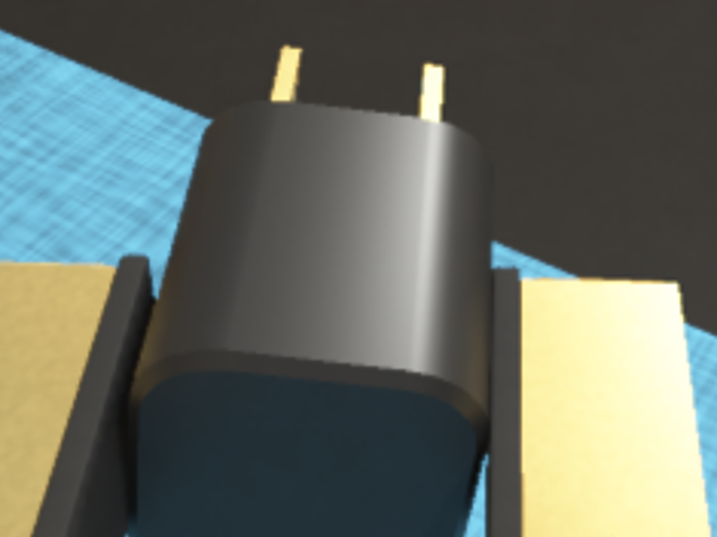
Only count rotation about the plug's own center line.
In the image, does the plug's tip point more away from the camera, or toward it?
away
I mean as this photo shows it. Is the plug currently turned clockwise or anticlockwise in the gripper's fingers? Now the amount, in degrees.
7° clockwise
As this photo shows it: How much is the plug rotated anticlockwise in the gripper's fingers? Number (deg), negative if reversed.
-7
